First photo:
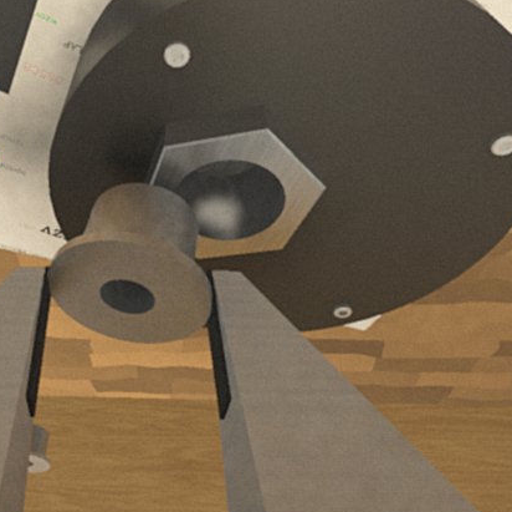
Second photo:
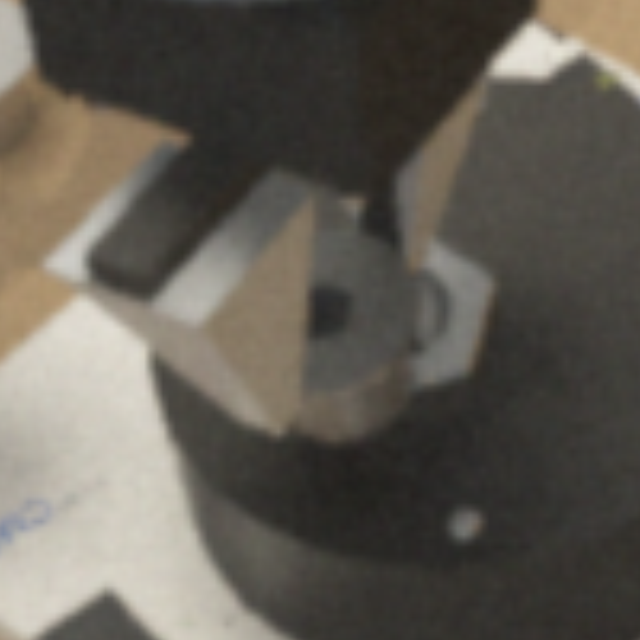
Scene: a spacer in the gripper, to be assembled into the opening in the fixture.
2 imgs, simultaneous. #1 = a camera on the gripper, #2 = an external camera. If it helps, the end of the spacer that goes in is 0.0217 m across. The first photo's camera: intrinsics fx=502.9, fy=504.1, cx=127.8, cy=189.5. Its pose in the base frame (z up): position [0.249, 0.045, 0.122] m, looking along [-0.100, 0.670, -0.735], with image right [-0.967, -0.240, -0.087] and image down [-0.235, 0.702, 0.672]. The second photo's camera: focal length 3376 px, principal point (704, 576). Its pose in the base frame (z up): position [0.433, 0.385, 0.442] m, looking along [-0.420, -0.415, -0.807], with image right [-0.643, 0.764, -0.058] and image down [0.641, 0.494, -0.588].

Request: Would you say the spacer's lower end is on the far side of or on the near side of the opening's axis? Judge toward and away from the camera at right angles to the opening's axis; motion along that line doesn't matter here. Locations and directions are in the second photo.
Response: Near side
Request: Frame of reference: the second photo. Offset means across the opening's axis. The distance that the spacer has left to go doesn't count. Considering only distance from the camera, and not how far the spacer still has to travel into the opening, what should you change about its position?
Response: Move it farther from the camera
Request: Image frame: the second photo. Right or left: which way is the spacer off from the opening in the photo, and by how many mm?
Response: Left, 7.6 mm
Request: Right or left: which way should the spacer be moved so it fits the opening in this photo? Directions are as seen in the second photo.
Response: right
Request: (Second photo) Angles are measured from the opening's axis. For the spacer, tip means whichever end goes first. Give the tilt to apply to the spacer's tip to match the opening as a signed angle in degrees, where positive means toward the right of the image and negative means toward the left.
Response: -4°
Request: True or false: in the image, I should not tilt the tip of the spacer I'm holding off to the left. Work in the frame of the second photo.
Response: False
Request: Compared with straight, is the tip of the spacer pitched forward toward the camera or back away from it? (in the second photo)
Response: The tip is pitched back away from the camera.
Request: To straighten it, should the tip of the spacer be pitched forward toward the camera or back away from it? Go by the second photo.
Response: The tip should be pitched forward toward the camera.
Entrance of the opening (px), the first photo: (228, 203)
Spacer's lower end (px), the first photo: (144, 223)
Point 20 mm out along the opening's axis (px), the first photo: (235, 283)
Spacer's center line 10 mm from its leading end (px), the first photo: (135, 261)
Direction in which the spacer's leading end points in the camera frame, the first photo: [0.19, -0.66, 0.72]
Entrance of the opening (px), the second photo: (380, 312)
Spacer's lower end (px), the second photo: (344, 379)
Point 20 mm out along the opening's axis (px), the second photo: (362, 225)
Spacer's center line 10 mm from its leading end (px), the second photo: (331, 342)
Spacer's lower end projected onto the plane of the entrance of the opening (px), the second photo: (347, 395)
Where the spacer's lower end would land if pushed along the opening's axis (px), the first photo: (145, 210)
